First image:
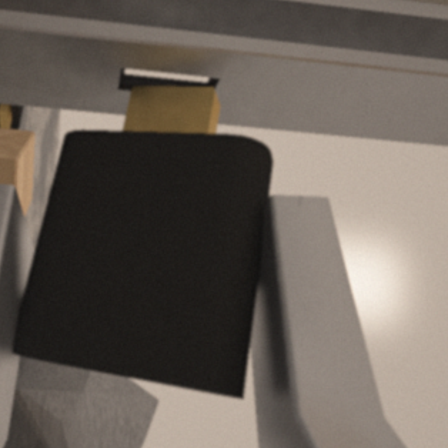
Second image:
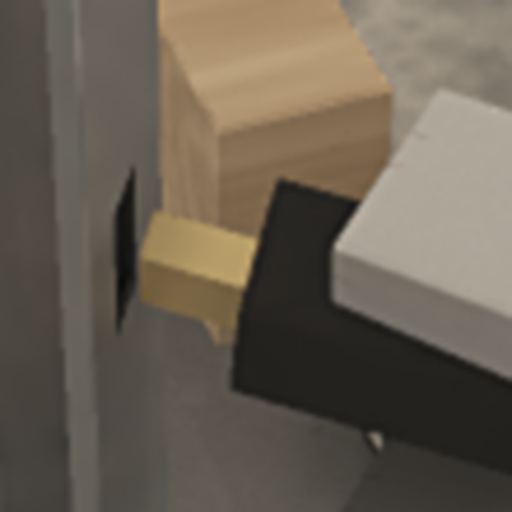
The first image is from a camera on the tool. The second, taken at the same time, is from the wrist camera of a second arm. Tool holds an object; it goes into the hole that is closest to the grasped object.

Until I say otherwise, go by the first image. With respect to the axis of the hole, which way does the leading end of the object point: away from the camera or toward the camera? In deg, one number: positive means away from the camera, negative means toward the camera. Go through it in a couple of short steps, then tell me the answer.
Leading end at (176, 94)
30 mm back along its center line: (144, 261)
If it were straight, that would be at (171, 265)
The difference has a component of 0.7 px toward the camera
At about 1.32 px/mm, that's 0.7 / 1.32 = 0.5 mm
Its tail end leans asin(0.5 / 30) = 1° that way, so its leading end points away from the camera
Answer: 1
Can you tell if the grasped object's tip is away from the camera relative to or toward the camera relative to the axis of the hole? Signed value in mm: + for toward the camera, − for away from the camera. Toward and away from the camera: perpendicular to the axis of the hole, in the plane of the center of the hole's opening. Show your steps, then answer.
The first image: leading end at (176, 94), hole at (167, 84)
The second image: leading end at (146, 256), hole at (125, 250)
Let g be the gap along the axis, d the offset away from the first image's camera, and s the offset to the right in the first image
s ≈ 1.6 mm
In the first image it looks 1.6 mm out along the axis: 0.87 g + 0.5 d = 1.6
In the second image it looks 0.2 mm across the axis (down is positive): -0.83 d - 0.56 s = 0.2
Solving: g = 2.6 mm, d = -1.3 mm
Answer: 1.3
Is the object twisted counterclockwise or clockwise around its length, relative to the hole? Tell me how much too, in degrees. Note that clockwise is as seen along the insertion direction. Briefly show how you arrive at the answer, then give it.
Across its leading end, its midline runs from (138, 93) to (216, 94)
Matched to the hole, that would run from (136, 84) to (215, 103)
So it's rolled about 25° counterclockwise
Answer: Counterclockwise, 25°
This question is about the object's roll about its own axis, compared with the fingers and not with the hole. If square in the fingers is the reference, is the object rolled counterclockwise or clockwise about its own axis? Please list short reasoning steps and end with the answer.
Across its leading end, its midline runs from (138, 93) to (216, 94)
Square in the fingers, that would run from (136, 87) to (216, 101)
So it's rolled about 19° counterclockwise
Answer: Counterclockwise
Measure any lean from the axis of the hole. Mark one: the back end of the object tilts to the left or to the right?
left
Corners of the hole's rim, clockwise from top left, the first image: (125, 71), (214, 80), (207, 96), (122, 87)
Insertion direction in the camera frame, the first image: [0.04, -0.95, 0.31]
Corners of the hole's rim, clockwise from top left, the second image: (131, 175), (134, 282), (119, 322), (115, 215)
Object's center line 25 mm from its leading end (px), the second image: (389, 328)
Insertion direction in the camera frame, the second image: [-0.96, -0.16, 0.23]
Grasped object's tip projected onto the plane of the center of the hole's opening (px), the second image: (121, 251)
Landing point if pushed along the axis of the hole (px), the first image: (176, 80)
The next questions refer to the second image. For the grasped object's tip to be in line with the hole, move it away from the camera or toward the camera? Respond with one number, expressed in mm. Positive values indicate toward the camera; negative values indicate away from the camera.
-2.1
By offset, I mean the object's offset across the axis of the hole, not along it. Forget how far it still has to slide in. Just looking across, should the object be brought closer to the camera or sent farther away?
farther away
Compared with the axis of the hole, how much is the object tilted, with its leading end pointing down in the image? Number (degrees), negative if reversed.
-5
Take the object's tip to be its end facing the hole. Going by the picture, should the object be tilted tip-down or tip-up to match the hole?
tip-down
